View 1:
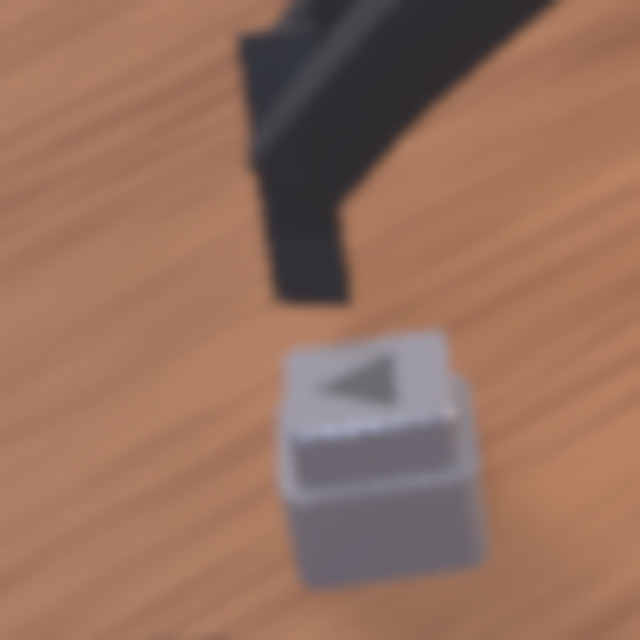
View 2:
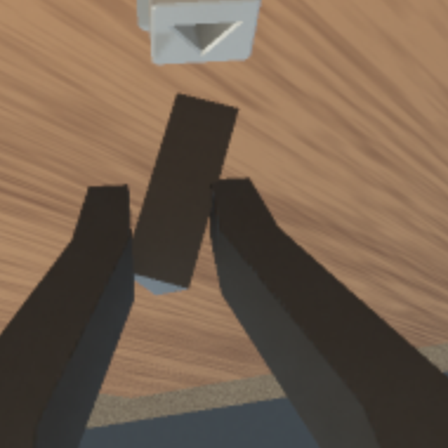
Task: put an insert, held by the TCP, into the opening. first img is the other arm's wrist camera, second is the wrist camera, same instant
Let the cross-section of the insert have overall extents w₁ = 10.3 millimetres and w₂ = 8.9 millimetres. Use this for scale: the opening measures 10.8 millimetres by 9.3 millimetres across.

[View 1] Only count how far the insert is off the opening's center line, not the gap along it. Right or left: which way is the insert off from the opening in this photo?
It's off to the left.

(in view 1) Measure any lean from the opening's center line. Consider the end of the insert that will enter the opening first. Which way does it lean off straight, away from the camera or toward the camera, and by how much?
Toward the camera, 19°

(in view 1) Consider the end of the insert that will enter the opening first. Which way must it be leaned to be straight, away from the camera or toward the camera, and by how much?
Away from the camera, 19°
